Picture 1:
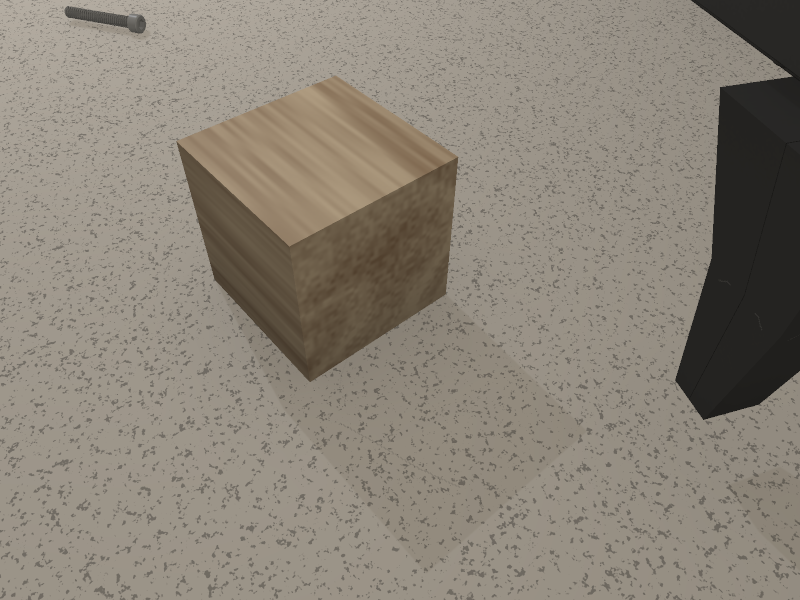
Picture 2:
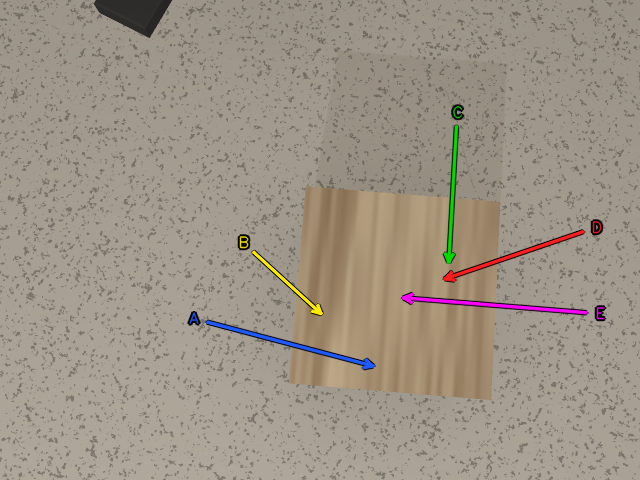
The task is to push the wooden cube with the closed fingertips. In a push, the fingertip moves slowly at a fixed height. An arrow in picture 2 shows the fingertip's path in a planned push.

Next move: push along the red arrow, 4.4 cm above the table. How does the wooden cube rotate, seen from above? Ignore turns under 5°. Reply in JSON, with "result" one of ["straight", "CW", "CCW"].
{"result": "straight"}
